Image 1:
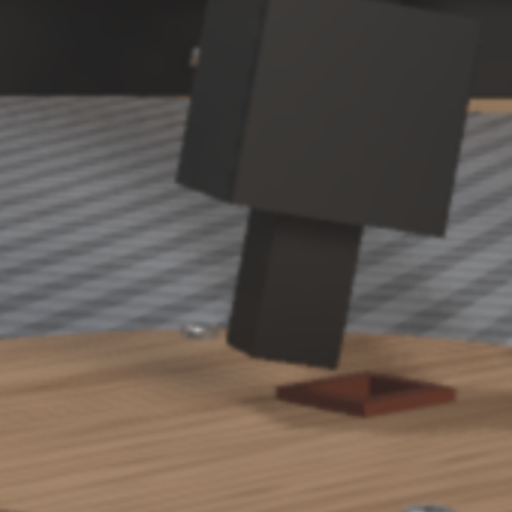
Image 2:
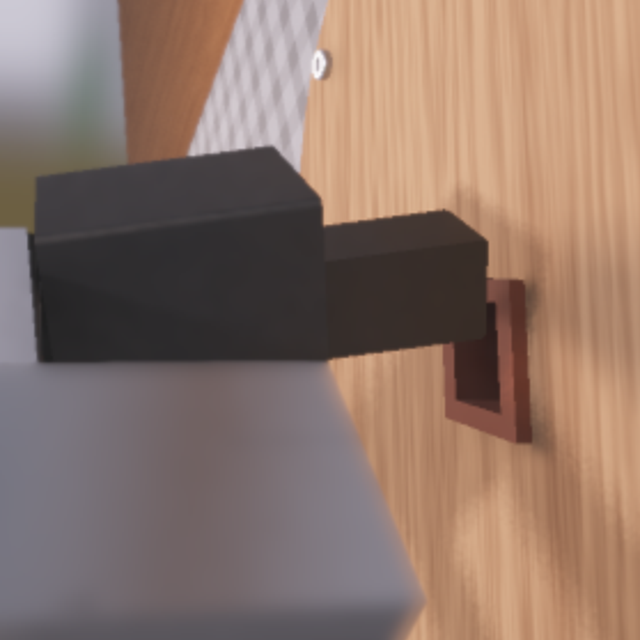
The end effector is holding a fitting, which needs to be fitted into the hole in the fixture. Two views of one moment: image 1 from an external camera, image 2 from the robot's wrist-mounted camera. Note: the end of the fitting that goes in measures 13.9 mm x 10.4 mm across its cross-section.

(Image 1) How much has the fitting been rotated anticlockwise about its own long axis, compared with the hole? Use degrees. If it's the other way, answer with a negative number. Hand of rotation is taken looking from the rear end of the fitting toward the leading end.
-24
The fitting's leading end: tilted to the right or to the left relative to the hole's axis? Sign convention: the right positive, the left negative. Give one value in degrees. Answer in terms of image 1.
-10
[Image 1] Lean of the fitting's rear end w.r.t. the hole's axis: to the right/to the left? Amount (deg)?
right, 10°
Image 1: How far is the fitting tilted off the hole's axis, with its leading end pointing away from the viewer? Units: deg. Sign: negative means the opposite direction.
-3
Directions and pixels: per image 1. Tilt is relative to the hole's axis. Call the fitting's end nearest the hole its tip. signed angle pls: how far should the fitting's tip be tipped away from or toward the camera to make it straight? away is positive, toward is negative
+3°
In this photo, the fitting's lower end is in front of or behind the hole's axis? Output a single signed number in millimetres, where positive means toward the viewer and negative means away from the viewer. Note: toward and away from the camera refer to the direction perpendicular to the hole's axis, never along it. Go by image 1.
3.9
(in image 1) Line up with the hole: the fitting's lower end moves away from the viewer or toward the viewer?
away
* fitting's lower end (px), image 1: (280, 357)
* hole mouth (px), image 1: (366, 386)
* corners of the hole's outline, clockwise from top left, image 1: (305, 386), (369, 375), (426, 386), (362, 398)
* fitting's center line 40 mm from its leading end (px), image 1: (329, 93)
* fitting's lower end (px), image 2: (467, 271)
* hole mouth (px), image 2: (474, 353)
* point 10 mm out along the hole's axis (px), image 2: (406, 352)
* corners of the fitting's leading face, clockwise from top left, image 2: (450, 211), (488, 240), (485, 334), (449, 298)
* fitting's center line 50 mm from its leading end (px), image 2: (91, 322)
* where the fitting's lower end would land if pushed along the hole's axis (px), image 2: (500, 272)
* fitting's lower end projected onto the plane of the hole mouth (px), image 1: (280, 388)
